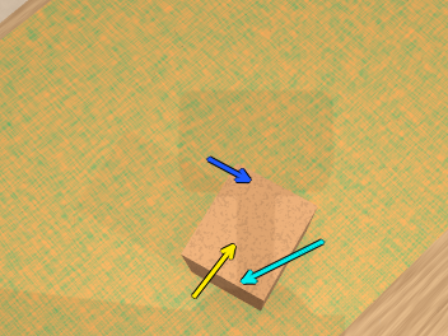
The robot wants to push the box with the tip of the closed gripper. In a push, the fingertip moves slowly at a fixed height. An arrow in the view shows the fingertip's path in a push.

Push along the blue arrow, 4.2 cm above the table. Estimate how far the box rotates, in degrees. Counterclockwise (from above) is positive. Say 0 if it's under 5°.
-19

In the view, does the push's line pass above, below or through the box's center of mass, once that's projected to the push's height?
Above it

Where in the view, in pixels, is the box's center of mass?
(249, 241)

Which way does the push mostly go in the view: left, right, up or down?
right

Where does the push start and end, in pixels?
From (209, 159) to (248, 179)
